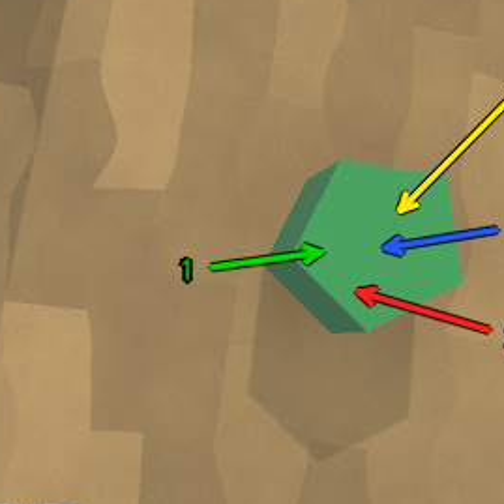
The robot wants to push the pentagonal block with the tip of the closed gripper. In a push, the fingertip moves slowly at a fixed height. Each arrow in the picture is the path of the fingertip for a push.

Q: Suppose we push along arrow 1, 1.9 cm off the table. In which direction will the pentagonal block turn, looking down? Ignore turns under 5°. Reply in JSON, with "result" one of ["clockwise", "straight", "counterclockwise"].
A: {"result": "straight"}
